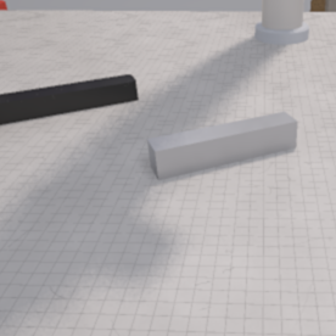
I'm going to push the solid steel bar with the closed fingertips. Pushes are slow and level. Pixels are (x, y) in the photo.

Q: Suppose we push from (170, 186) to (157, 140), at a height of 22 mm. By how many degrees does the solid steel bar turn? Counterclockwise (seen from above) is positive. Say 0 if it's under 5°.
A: -22
